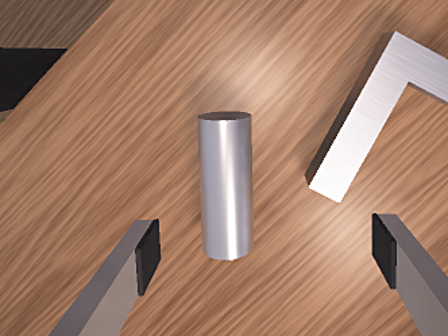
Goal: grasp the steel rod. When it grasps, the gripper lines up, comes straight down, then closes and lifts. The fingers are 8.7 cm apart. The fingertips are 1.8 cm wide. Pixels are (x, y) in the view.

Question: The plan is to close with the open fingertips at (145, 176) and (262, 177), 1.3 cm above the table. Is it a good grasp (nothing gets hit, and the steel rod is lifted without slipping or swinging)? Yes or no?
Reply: Yes
